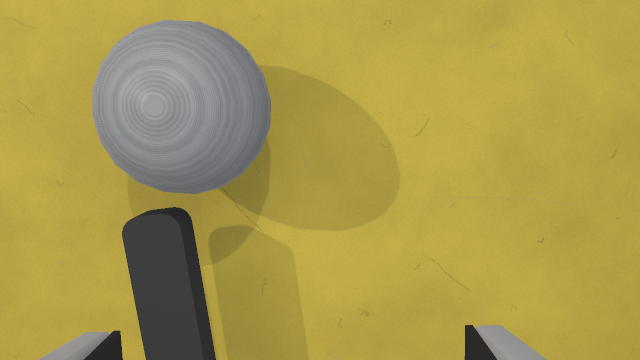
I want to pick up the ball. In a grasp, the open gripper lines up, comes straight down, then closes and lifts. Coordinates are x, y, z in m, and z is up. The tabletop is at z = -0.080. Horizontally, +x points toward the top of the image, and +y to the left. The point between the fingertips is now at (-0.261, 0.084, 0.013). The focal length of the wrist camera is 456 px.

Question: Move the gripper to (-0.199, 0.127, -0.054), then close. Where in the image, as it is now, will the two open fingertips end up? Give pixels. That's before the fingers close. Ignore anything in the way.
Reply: (82, 112) and (302, 106)

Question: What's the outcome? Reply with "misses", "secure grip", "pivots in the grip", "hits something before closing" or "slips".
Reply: secure grip

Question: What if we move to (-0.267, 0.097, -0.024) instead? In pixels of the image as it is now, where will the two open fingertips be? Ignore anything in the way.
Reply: (135, 321) and (389, 317)
